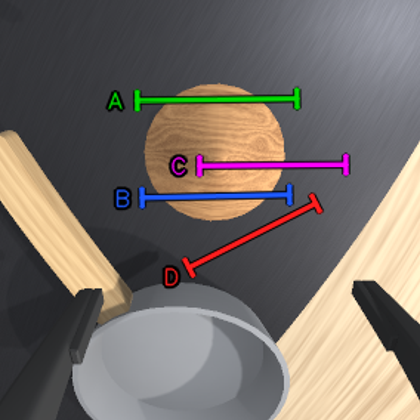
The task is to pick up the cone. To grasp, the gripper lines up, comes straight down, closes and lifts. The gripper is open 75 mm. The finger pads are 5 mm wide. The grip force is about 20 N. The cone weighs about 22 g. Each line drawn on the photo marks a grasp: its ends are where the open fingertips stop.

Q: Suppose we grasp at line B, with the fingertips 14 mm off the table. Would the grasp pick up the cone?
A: No.
